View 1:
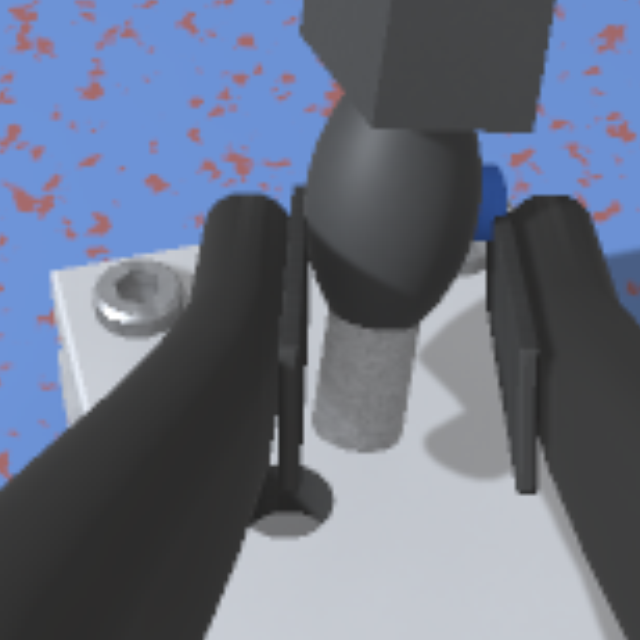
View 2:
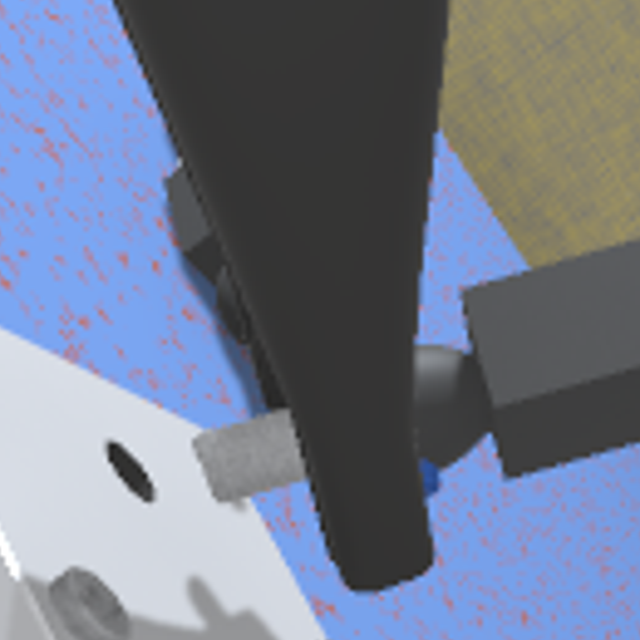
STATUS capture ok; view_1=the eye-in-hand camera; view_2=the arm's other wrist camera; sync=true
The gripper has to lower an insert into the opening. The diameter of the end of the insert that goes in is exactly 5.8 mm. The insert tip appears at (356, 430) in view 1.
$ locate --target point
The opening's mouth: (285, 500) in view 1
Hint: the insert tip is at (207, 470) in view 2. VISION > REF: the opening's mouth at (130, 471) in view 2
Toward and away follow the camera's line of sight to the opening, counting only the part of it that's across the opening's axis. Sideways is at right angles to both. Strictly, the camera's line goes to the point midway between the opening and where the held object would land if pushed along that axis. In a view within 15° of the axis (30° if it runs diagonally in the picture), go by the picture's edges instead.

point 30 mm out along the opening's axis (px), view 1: (279, 147)
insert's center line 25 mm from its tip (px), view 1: (414, 58)
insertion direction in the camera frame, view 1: [0.00, 0.82, 0.57]
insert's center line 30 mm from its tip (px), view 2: (560, 368)
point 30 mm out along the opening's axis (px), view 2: (419, 257)
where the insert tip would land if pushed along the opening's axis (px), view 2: (147, 513)
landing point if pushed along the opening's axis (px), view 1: (355, 498)
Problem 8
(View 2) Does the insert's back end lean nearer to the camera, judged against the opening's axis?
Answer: no
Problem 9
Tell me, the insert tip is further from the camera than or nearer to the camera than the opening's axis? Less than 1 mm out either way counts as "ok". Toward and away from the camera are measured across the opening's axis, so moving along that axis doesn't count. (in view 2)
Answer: nearer
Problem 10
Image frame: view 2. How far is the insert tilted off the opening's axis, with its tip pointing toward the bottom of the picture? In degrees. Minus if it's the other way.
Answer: -19
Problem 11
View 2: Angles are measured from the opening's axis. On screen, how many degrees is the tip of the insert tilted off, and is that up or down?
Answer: 19°, up
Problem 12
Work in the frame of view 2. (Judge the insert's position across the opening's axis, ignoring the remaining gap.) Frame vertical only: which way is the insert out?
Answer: Toward the bottom
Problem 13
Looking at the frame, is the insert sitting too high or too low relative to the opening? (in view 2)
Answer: Too low
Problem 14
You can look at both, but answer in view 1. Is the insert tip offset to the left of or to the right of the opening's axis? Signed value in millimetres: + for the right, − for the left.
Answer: 5
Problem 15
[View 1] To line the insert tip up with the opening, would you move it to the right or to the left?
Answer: left
